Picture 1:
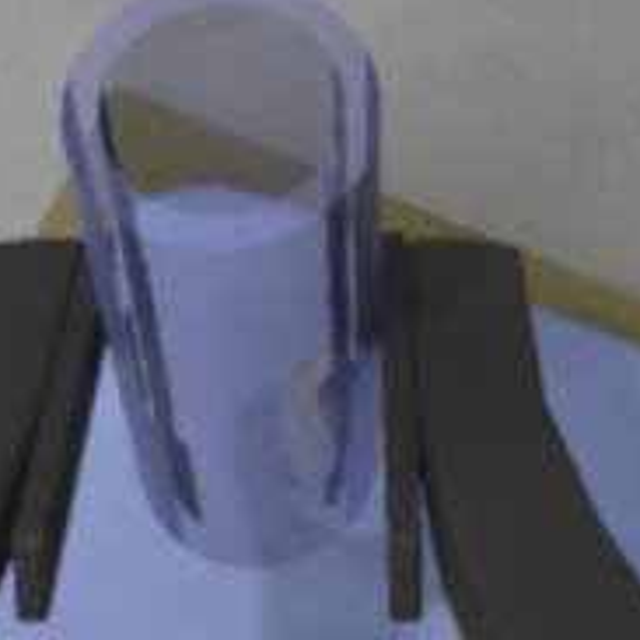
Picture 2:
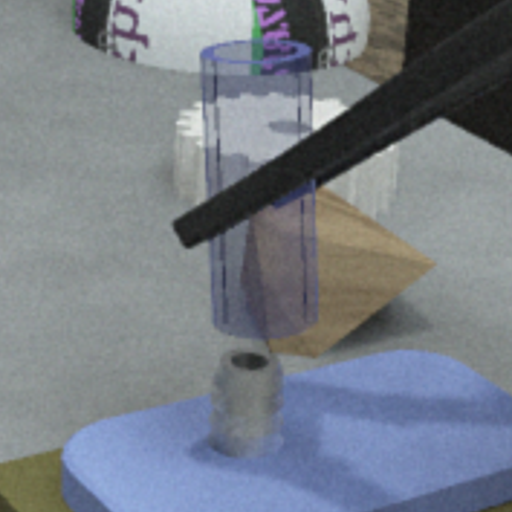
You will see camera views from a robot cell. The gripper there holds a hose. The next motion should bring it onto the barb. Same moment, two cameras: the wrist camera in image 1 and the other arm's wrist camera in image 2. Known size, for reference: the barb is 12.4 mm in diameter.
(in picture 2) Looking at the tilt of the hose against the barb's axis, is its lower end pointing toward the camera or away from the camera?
Toward
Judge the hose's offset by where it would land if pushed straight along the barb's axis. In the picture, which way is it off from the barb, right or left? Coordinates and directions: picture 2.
right
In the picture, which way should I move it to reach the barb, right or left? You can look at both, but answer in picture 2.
left
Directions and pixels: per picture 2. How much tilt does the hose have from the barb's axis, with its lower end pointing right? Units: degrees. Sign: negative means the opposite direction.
+6
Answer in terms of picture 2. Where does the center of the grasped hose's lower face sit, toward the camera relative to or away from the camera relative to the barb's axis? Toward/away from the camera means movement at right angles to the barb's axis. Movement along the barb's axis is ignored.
Toward
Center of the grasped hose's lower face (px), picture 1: (258, 448)
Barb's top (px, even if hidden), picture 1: (359, 400)
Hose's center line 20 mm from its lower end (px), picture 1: (243, 313)
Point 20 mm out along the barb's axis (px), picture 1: (358, 306)
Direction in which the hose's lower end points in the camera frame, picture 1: [0.01, 0.65, 0.76]
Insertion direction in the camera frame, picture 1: [0.01, 0.56, 0.83]
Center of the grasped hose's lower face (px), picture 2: (265, 320)
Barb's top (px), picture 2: (250, 361)
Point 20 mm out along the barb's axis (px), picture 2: (257, 249)
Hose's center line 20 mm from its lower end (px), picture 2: (261, 199)
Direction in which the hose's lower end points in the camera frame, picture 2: [0.00, 0.96, 0.28]
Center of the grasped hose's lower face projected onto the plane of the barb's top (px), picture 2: (261, 388)
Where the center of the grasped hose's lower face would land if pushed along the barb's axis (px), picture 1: (265, 496)
